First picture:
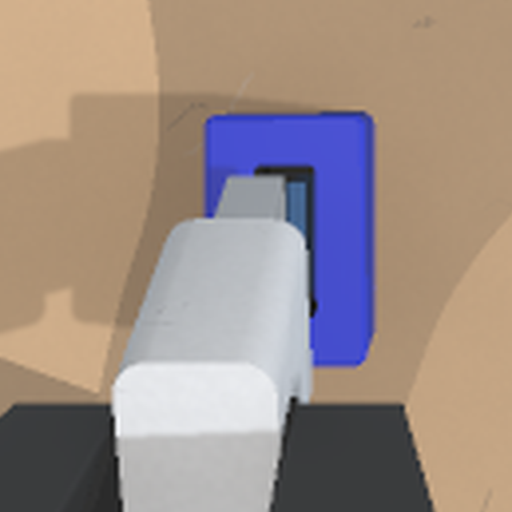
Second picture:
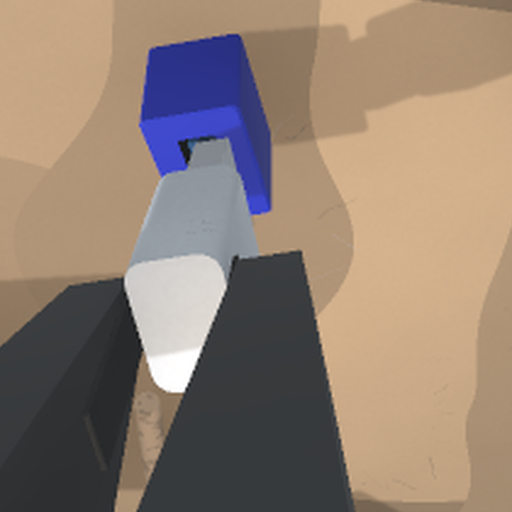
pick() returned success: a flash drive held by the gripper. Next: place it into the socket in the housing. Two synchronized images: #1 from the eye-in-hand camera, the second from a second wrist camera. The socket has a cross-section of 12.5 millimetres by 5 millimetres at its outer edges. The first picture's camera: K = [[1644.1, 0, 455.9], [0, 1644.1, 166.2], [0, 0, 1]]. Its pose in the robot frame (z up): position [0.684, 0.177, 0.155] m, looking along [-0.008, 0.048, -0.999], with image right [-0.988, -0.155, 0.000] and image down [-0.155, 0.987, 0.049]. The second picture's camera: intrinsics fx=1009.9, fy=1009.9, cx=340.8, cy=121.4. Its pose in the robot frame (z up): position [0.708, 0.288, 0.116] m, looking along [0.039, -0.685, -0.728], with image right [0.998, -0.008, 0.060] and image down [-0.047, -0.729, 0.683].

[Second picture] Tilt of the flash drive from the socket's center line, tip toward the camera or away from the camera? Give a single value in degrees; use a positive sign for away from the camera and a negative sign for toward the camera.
20

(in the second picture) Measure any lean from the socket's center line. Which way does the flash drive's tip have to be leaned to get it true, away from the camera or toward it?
Toward

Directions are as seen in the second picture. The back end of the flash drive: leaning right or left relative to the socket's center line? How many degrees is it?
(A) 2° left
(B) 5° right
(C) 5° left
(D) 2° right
C

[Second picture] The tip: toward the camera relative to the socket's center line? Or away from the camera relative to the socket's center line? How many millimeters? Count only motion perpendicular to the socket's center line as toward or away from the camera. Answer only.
0 mm
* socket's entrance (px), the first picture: [285, 241]
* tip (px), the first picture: [259, 243]
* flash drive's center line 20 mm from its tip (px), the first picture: [227, 370]
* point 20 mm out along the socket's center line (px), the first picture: [254, 269]
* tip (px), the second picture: [221, 180]
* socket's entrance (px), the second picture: [208, 170]
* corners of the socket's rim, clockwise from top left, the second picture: [177, 140], [215, 134], [238, 199], [202, 204]
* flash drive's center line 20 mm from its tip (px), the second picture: [202, 260]
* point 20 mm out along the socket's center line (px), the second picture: [202, 292]
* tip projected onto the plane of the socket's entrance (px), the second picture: [222, 169]
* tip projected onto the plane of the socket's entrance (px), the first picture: [262, 240]

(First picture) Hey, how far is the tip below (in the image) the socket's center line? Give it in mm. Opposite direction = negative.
0
